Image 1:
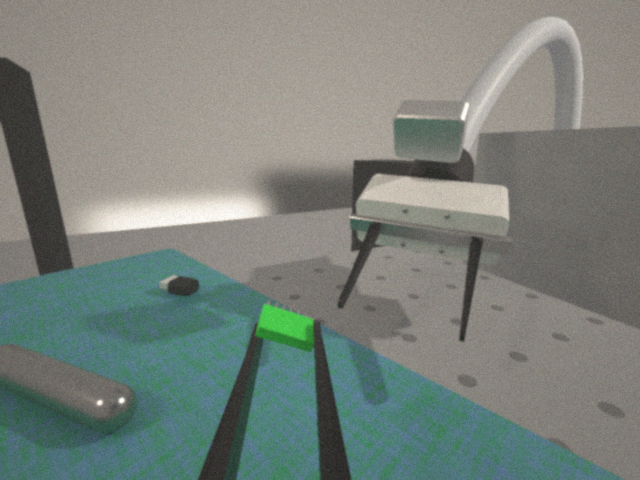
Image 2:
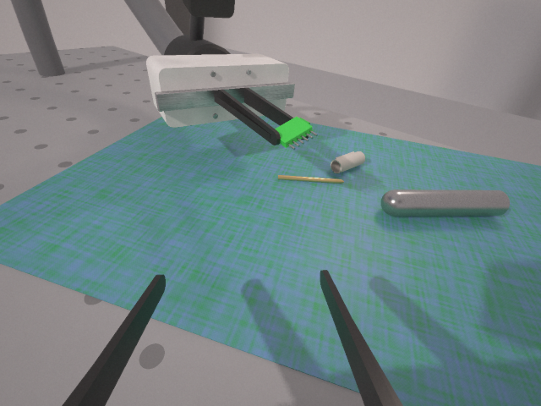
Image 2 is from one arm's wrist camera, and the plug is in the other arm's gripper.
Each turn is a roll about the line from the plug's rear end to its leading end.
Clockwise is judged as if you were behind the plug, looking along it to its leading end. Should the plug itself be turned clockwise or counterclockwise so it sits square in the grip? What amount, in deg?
Counterclockwise, 21.4°
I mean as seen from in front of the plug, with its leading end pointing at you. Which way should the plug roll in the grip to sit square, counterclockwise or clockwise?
Clockwise
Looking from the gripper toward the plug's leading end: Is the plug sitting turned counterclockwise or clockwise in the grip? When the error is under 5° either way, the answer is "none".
Clockwise
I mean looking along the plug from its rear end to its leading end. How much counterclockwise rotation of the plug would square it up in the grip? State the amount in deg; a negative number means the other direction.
21.4
